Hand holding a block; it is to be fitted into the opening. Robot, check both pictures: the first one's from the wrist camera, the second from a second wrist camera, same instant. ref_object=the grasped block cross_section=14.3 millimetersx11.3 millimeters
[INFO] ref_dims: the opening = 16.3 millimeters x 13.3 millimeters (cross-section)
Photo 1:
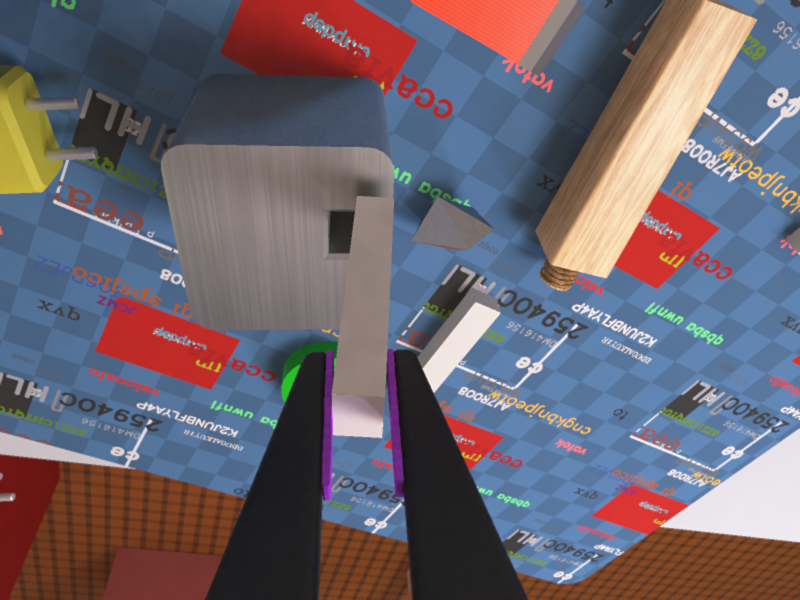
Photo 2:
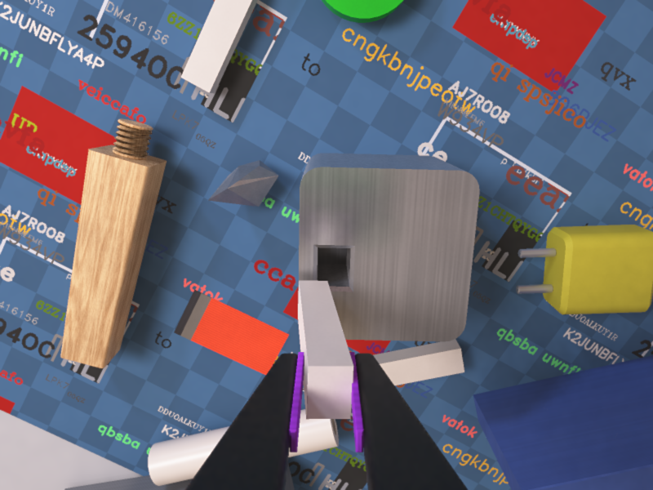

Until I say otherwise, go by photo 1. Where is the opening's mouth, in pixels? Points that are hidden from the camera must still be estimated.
(348, 235)
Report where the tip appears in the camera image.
(374, 216)
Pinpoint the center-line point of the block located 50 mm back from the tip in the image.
(365, 328)
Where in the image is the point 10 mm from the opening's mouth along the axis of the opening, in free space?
(348, 252)
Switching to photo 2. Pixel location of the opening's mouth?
(333, 268)
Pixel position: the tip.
(312, 297)
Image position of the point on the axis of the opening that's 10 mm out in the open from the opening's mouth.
(334, 276)
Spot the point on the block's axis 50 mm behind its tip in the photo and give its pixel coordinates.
(321, 348)
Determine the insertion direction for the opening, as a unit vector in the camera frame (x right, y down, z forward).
[0.00, -0.26, 0.97]
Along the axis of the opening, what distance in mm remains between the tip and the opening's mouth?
5.7 mm
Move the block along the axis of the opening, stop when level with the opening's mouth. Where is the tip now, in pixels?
(312, 292)
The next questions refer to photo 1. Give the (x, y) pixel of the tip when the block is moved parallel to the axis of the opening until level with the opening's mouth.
(374, 207)
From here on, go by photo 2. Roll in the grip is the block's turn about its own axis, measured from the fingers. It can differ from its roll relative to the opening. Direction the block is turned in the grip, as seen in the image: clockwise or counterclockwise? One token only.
clockwise
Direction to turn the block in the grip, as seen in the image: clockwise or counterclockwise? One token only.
counterclockwise
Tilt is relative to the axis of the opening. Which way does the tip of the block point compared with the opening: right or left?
Left
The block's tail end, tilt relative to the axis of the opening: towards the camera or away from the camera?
Towards
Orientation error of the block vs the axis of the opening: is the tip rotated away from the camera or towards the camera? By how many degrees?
Away, 3°
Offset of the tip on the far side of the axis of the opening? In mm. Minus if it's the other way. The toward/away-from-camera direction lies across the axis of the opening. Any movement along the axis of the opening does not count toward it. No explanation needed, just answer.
+10.6
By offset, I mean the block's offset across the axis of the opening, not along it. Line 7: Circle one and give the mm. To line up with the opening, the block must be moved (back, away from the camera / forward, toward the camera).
Forward, toward the camera, 10.6 mm
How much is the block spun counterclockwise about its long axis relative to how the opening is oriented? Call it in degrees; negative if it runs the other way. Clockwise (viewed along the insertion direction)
-1
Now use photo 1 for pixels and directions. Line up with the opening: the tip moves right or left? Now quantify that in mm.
Left, 8.6 mm
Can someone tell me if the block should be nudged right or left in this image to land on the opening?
It should be nudged left.
